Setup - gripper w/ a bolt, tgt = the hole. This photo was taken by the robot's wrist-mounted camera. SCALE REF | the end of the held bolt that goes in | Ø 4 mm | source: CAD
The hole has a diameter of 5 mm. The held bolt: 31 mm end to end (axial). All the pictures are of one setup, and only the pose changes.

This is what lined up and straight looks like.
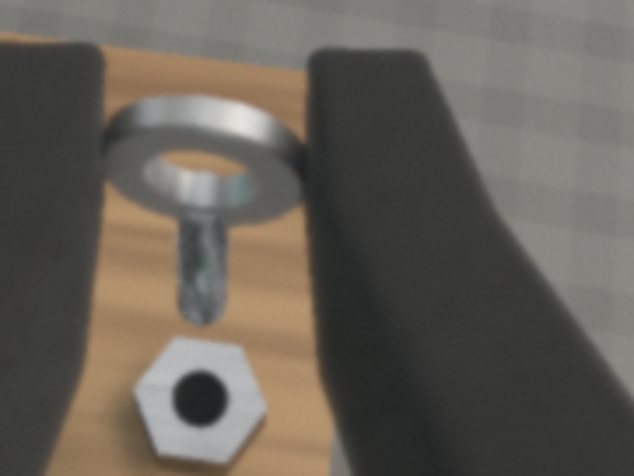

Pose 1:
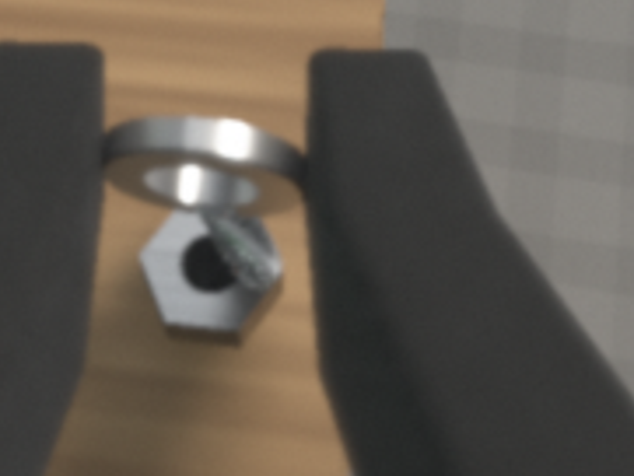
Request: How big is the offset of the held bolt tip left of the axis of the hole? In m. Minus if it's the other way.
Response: -0.0037
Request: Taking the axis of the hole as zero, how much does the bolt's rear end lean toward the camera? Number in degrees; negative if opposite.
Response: 5
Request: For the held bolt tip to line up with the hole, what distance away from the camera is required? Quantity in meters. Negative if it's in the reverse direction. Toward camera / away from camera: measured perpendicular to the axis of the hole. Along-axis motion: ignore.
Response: 0.0006
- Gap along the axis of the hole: 0.0005 m

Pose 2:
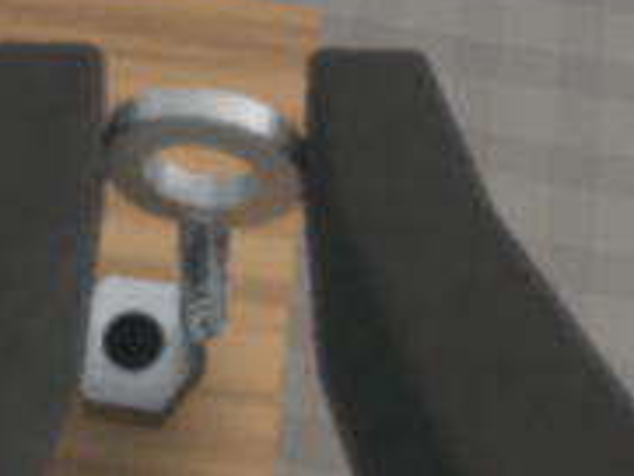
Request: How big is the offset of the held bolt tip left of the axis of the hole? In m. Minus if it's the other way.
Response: -0.0054
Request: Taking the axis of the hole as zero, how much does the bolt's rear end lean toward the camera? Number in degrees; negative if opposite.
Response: -2
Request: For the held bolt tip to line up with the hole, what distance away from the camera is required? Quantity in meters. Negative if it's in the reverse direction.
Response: -0.0009
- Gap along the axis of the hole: 0.0017 m

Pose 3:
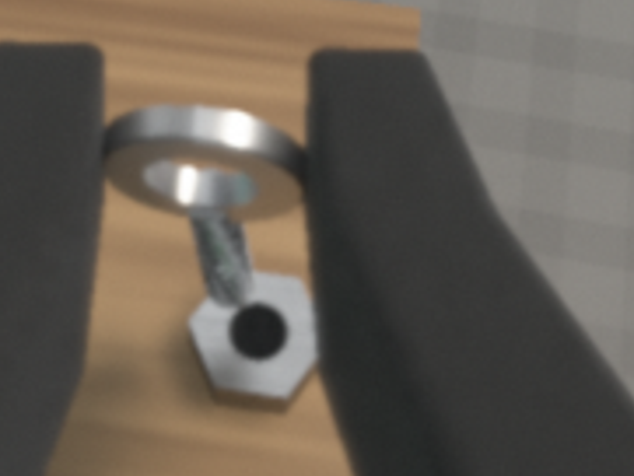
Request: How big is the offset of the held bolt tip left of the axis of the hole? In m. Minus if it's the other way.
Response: 0.0024
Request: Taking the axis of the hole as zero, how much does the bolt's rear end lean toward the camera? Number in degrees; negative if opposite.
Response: 4
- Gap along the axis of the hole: 0.0089 m

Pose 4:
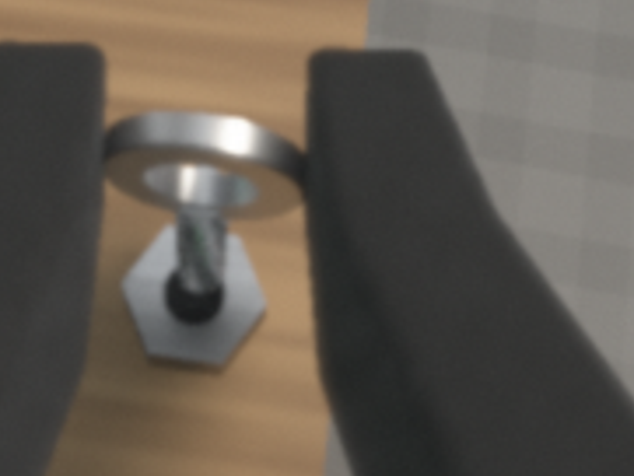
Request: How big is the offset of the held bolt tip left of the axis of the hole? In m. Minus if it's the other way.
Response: -0.0005
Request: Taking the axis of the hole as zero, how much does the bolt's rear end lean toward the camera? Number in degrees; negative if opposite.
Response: 0
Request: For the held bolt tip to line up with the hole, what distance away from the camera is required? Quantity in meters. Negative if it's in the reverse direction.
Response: -0.0019
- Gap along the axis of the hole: 0.0002 m

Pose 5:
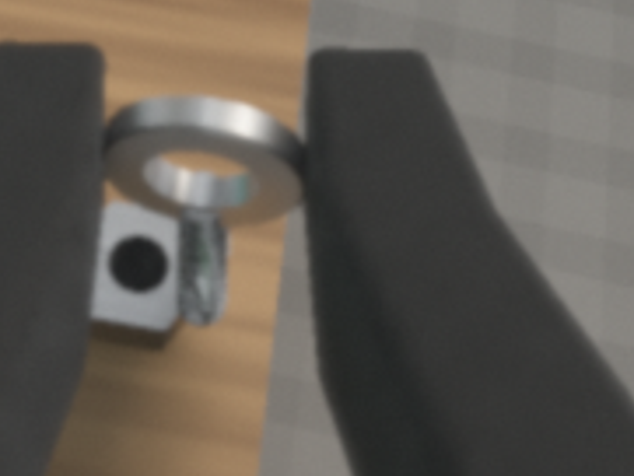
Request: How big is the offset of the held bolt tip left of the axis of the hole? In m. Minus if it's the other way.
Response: -0.0055
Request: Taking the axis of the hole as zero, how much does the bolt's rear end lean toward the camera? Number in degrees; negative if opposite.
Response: 4
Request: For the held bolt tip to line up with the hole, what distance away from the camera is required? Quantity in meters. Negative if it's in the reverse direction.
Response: 0.0023
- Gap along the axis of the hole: 0.0004 m

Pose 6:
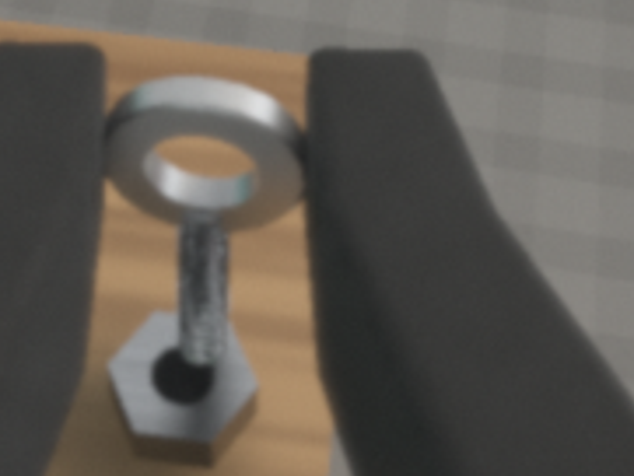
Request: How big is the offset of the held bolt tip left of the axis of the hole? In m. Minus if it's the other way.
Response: -0.0015
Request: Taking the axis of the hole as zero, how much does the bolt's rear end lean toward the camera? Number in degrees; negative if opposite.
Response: 0
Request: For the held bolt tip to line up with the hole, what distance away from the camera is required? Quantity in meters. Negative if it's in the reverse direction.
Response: -0.0026
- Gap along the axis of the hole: 0.0002 m

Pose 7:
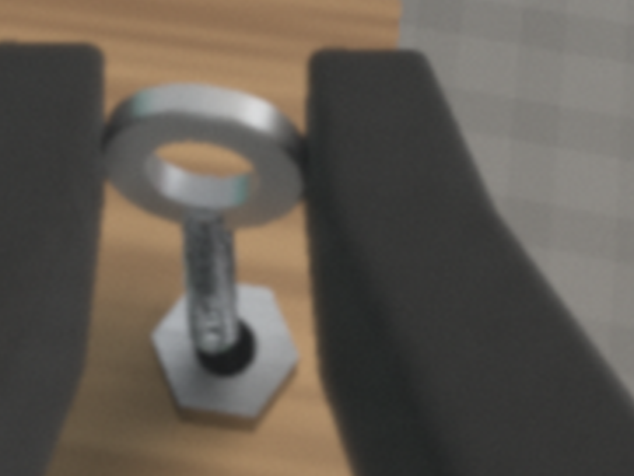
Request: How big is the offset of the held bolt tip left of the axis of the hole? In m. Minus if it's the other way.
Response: 0.0010
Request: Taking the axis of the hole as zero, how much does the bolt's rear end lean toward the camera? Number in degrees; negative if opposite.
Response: -8
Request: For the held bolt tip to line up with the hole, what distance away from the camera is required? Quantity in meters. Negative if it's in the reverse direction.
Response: -0.0005
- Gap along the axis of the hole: 0.0021 m
